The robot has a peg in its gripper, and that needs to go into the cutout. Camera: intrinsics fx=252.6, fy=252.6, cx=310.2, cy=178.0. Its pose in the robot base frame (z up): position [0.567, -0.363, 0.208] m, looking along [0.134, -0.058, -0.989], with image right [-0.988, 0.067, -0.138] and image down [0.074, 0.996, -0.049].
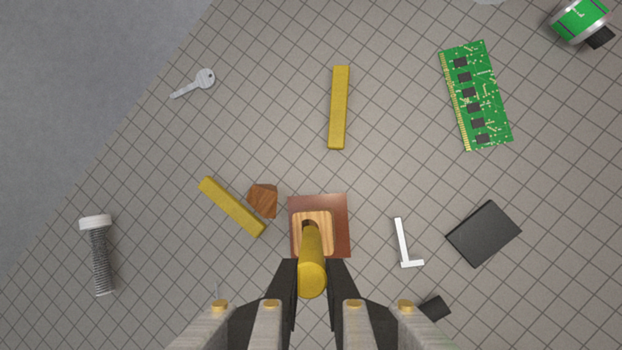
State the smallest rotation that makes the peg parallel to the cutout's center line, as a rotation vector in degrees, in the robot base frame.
[5, 7, 0]

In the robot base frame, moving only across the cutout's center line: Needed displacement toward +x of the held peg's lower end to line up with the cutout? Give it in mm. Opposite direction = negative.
2

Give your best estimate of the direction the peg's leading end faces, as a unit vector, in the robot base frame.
[0.13, -0.08, -0.99]

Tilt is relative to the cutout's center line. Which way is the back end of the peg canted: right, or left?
It's canted right.

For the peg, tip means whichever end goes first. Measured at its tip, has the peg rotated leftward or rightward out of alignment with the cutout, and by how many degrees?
Leftward, 8°

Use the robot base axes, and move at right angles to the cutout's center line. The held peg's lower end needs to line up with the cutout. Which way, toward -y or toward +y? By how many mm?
-y, 4 mm

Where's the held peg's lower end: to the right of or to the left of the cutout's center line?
right

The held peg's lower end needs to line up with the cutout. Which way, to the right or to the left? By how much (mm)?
left, 2 mm

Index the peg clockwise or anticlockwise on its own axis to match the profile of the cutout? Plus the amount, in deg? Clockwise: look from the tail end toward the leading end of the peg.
anticlockwise, 4°

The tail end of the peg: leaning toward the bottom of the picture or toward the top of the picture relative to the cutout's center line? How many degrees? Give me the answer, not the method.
down, 4°

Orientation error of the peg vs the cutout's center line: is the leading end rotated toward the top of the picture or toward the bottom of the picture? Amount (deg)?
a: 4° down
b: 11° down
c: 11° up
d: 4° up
d

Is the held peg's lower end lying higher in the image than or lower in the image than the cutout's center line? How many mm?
lower, 4 mm

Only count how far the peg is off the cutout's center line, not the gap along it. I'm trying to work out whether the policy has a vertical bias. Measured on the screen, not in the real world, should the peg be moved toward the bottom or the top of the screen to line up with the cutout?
Top

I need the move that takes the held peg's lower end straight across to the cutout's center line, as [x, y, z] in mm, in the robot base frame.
[1.8, -3.7, 0.0]

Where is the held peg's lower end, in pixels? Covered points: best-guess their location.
(310,236)

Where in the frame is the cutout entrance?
(308,230)

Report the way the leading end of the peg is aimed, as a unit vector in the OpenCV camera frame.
[0.01, -0.02, 1.00]

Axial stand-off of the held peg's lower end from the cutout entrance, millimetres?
Unclear when looking along the axis: roughly 0 to 10 mm. A side view would help.

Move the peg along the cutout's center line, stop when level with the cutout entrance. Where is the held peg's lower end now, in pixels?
(311,235)

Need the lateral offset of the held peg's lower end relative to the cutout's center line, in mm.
4 mm

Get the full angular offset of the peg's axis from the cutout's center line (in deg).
9°
